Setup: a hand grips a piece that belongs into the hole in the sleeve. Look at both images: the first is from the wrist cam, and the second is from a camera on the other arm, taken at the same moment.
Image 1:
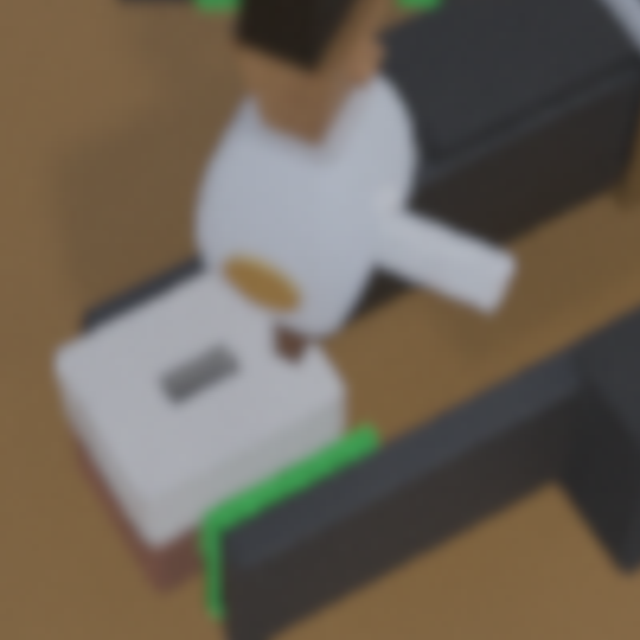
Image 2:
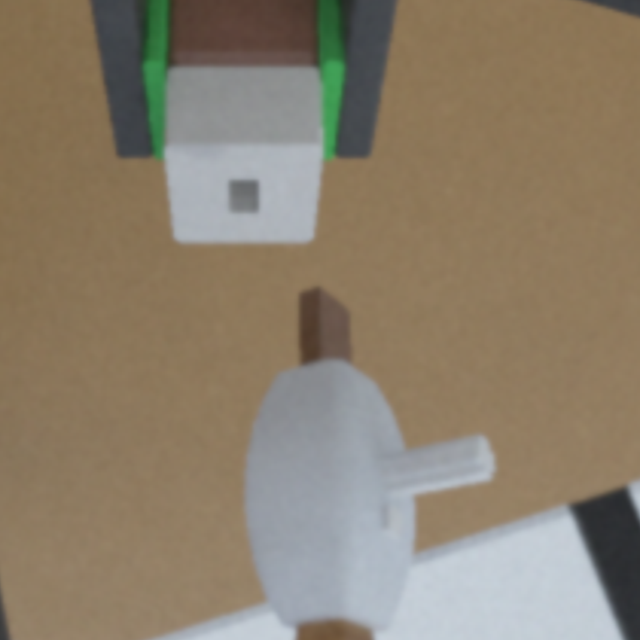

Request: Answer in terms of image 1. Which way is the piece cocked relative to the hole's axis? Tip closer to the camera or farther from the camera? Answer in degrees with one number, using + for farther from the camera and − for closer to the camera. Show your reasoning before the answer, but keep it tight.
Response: If it were straight, the piece would be seen about 28° from end-on
It's seen about 28° from end-on
Its back end leans 28 - 28 = 0°
Answer: 0

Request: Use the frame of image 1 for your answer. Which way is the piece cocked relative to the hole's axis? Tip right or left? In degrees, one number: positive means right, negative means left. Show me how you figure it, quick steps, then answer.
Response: Tip at [301, 331]
30 mm back along its center line: [308, 125]
If it were straight, that would be at [301, 129]
The difference has a component of 6.8 px right
At about 14.53 px/mm, that's 6.8 / 14.53 = 0.5 mm
Its back end leans asin(0.5 / 30) = 1° that way, so its tip points left
Answer: -1

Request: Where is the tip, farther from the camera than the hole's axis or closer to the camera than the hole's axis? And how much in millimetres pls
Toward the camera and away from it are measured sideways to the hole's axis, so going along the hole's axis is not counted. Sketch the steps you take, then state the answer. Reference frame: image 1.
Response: Image 1: tip at [301, 331], hole at [199, 374]
Image 2: tip at [324, 301], hole at [243, 196]
Let g be the gap along the axis, d the offset away from image 1's camera, and s the offset to the right in image 1
s ≈ 8.7 mm
In image 1 it looks 2.7 mm out along the axis: 0.45 g + 0.89 d - 0.04 s = 2.7
In image 2 it looks 10.4 mm out along the axis: 0.85 g - 0.25 d - 0.47 s = 10.4
Solving: g = 15.7 mm, d = -4.5 mm
Answer: closer, 4.5 mm

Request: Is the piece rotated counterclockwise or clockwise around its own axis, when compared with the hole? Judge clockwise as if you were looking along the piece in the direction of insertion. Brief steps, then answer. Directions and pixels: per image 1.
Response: Across its tip, its midline runs from [287, 325] to [315, 337]
Matched to the hole, that would run from [293, 320] to [309, 343]
So it's rolled about 34° counterclockwise
Answer: counterclockwise
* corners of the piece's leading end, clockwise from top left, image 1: [304, 295], [332, 307], [298, 369], [270, 356]
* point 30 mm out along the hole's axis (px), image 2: [243, 453]
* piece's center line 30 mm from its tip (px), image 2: [334, 596]
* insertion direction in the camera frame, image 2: [0.00, -0.92, 0.40]
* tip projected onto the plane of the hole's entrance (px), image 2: [320, 168]
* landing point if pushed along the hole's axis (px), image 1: [301, 416]
